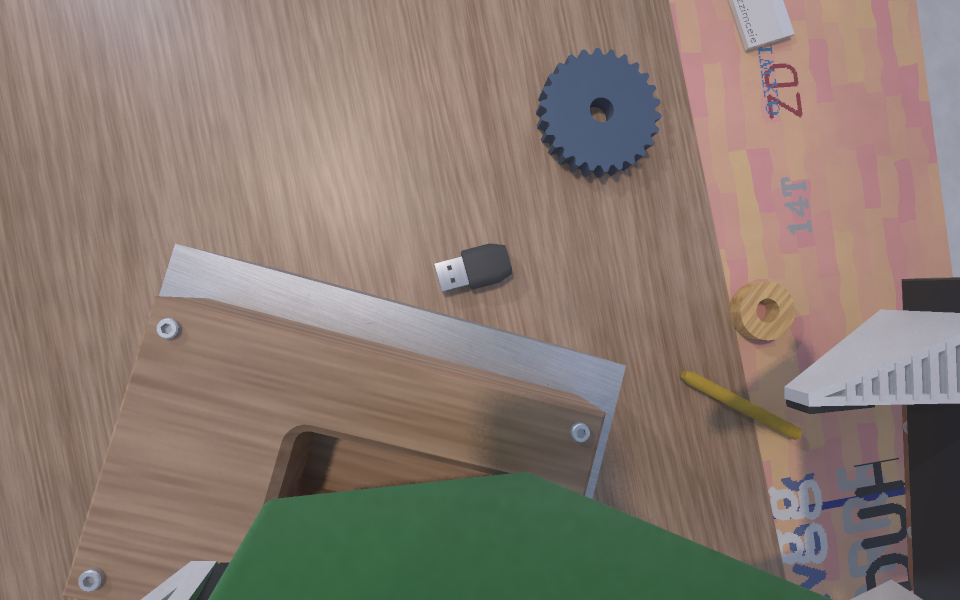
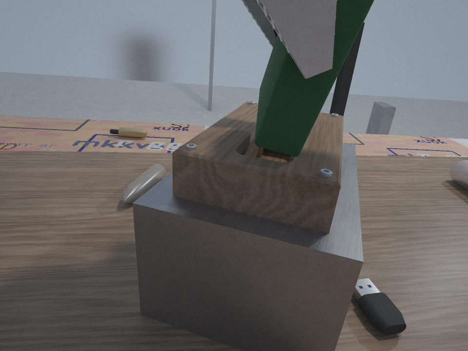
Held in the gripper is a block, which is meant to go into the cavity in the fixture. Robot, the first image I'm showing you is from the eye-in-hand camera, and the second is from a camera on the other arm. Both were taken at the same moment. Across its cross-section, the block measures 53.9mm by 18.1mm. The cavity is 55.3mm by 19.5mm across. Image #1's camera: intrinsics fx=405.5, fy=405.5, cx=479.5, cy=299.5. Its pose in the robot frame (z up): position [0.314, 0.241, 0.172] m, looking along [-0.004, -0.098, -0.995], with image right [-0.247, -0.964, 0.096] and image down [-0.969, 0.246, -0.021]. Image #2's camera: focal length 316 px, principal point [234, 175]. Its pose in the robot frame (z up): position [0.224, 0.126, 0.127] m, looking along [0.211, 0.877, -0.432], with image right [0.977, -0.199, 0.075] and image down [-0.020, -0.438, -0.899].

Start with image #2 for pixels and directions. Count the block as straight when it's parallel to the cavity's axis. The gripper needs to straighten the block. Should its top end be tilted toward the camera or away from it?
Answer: away
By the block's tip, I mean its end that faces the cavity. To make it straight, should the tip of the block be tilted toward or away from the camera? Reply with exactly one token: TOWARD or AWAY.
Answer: TOWARD
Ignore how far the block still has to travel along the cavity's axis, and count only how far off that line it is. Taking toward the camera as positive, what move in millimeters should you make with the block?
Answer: -1.4 mm
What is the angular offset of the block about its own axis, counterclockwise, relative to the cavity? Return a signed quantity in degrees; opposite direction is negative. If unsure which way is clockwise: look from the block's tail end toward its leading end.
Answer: 14
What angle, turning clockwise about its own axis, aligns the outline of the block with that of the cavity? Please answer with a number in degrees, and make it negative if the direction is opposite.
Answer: 14
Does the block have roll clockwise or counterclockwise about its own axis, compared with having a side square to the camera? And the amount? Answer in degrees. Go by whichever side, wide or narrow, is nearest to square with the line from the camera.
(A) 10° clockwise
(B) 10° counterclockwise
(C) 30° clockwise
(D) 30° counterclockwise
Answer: B
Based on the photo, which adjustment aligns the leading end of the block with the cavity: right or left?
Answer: Right
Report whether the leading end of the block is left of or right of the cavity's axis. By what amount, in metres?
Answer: Left, 0.0009 m
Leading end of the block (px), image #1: [412, 533]
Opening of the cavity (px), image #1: [409, 505]
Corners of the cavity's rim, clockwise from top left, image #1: [294, 431], [541, 489], [518, 576], [268, 522]
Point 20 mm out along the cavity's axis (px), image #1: [399, 562]
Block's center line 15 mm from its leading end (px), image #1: [429, 564]
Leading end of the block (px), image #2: [276, 117]
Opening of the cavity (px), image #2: [276, 136]
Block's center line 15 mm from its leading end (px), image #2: [288, 86]
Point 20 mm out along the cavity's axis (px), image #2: [282, 92]
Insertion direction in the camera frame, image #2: [-0.07, 0.90, 0.43]
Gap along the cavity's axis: 0.0093 m
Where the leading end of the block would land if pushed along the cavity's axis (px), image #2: [274, 137]
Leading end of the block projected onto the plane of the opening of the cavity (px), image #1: [415, 510]
